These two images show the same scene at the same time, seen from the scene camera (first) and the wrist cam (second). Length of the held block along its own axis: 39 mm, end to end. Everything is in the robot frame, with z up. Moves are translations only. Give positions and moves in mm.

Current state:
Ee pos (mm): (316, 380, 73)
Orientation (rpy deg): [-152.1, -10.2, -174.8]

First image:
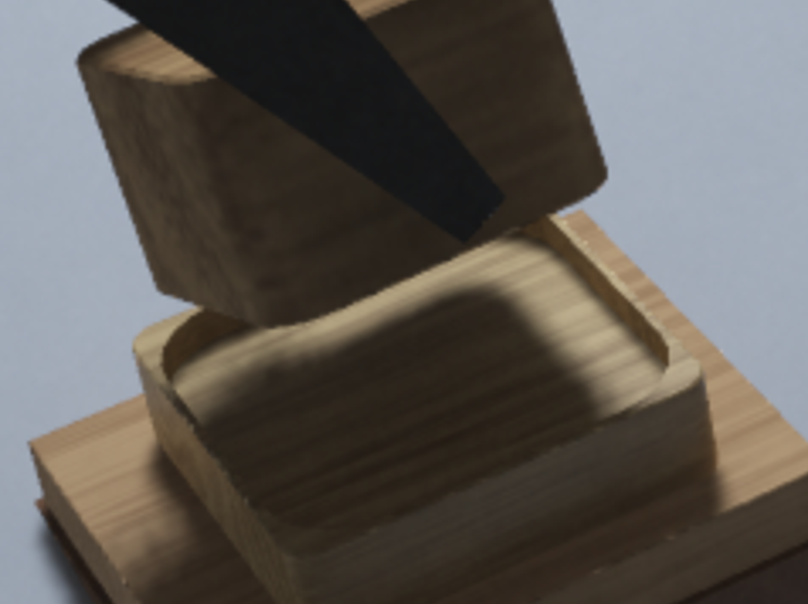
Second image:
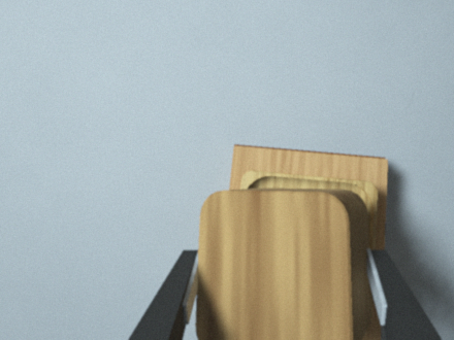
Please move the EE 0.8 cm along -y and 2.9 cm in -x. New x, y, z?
(287, 372, 73)
